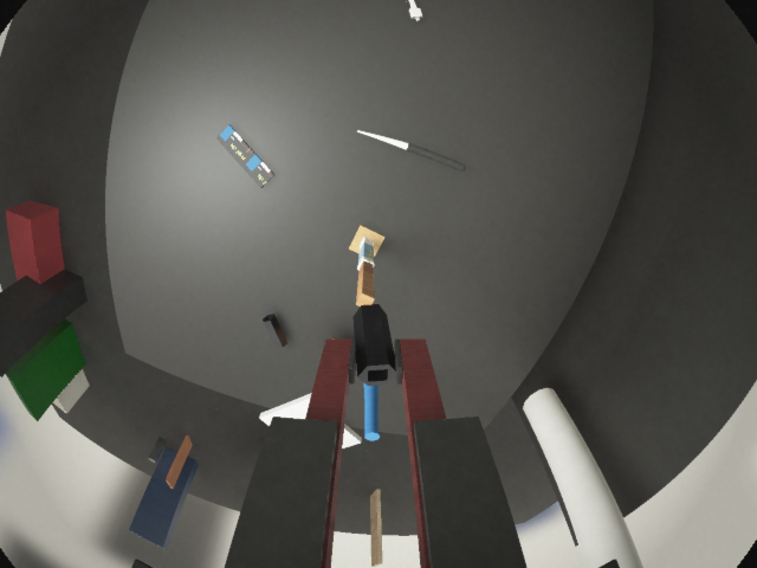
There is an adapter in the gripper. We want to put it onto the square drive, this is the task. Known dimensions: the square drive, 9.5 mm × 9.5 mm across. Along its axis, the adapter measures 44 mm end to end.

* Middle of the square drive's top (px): (365, 301)
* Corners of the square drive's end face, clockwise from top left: (361, 293), (374, 298), (368, 310), (355, 304)
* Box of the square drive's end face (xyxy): [355, 293, 374, 310]
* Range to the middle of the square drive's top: 18.9 cm
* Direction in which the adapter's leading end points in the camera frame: [-0.10, -0.62, 0.78]
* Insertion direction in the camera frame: [-0.02, -0.44, 0.90]
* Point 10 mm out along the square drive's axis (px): (365, 309)
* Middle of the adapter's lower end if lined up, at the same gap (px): (364, 319)
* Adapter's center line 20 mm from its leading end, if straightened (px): (370, 334)
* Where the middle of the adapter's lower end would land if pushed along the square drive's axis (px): (369, 298)
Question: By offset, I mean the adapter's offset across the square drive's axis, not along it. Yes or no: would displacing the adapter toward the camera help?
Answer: No
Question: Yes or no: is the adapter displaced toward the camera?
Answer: Yes
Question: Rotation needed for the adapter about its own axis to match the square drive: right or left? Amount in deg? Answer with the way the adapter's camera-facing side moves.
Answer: 26.6 degrees right
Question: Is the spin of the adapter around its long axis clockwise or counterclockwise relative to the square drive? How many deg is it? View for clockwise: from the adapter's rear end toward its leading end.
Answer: 26.6 degrees counterclockwise
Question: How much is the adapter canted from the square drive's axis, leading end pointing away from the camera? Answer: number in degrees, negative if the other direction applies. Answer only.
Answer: -12.2
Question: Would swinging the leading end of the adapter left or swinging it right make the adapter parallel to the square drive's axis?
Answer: Right
